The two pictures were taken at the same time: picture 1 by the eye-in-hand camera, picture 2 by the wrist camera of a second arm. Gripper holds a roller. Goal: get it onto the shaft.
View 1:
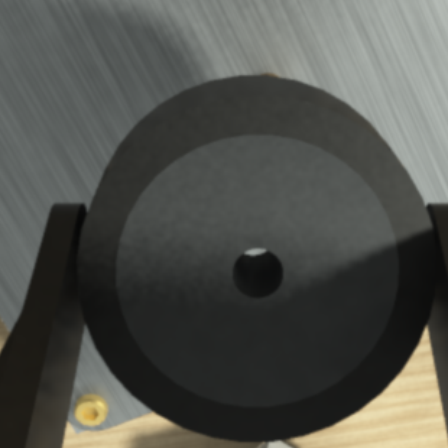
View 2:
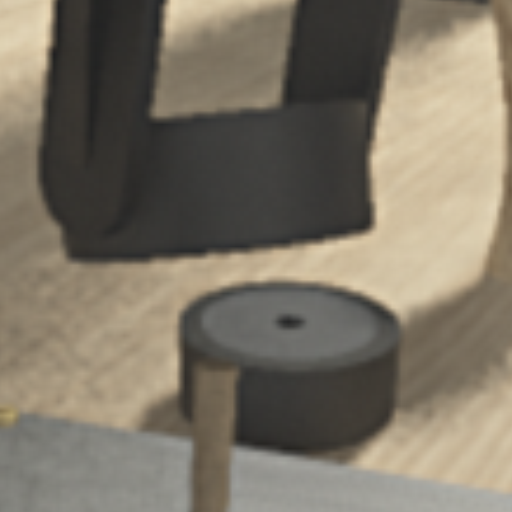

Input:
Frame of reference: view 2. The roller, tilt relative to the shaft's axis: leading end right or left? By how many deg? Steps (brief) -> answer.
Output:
Leading end at (220, 245)
10 mm back along its center line: (211, 161)
If it were straight, that would be at (224, 162)
The difference has a component of 12.7 px left
At about 8.51 px/mm, that's 12.7 / 8.51 = 1.5 mm
Its tail end leans asin(1.5 / 10) = 9° that way, so its leading end points right
Answer: 9 degrees right
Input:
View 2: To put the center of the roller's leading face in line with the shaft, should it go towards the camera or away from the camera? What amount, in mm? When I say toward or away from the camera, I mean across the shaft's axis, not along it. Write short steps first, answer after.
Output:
View 2: leading end at (220, 245), shaft at (216, 364)
View 1: leading end at (253, 232), shaft at (269, 160)
Let g be the gap along the axis, d the offset away from view 2's camera, and s the offset to the right in view 2
s ≈ -0.2 mm
In view 2 it looks 14.3 mm out along the axis: 0.95 g + 0.32 d = 14.3
In view 1 it looks -2.1 mm across the axis (right is positive): 0.76 d + 0.65 s = -2.1
Solving: g = 15.9 mm, d = -2.6 mm
Answer: 2.6 mm away
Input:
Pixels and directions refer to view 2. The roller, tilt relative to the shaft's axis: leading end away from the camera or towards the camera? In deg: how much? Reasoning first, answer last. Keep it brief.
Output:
If it were straight, the roller would be seen about 76° from end-on
It's seen about 86° from end-on
Its tail end leans 86 - 76 = 10° away from the camera, so its leading end points towards the camera
Answer: 10 degrees towards
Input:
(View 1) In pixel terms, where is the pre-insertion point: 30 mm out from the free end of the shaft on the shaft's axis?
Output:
(273, 284)
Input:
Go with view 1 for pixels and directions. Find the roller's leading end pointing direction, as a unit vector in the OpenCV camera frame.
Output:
[-0.03, -0.17, 0.98]
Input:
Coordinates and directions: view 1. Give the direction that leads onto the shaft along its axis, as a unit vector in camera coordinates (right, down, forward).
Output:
[0.00, -0.39, 0.92]
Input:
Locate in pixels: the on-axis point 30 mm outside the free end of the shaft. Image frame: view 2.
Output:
(227, 125)
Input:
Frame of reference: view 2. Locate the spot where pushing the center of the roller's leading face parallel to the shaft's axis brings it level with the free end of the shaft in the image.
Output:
(214, 371)
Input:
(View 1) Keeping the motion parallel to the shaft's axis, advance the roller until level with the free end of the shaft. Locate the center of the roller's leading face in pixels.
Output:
(253, 172)
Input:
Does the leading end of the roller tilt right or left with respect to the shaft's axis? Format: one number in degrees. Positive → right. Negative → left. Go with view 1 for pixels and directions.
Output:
-2
